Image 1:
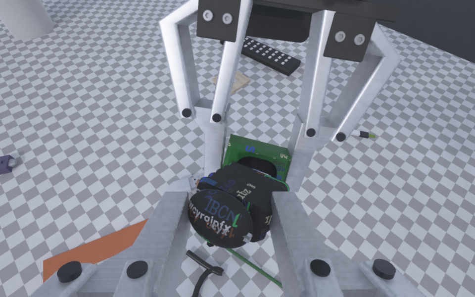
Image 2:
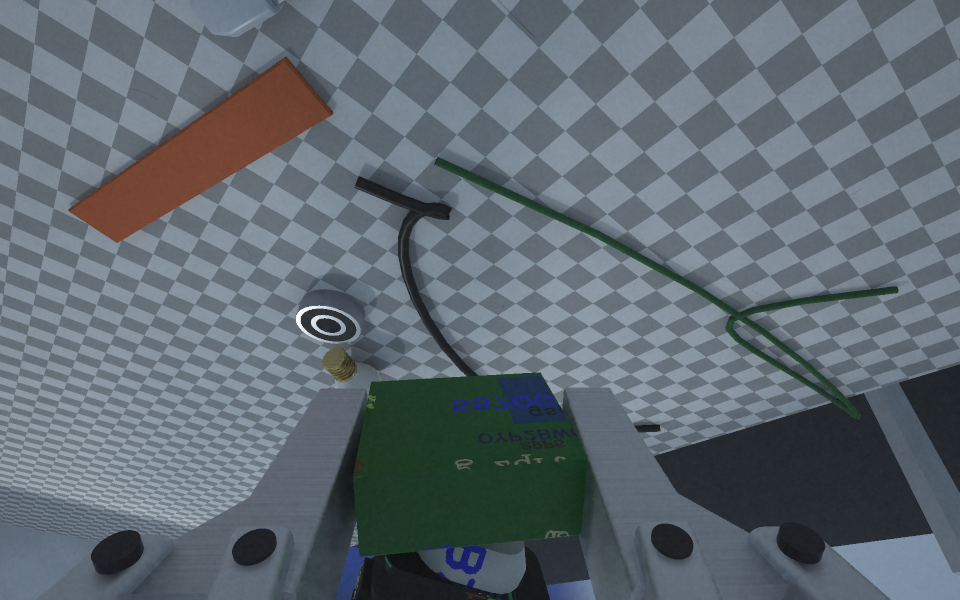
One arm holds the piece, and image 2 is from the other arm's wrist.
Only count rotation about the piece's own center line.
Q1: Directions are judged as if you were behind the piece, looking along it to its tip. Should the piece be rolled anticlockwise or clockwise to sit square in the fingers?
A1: Anticlockwise
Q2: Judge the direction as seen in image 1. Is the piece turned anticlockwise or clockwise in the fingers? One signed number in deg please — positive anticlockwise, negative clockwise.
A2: -14
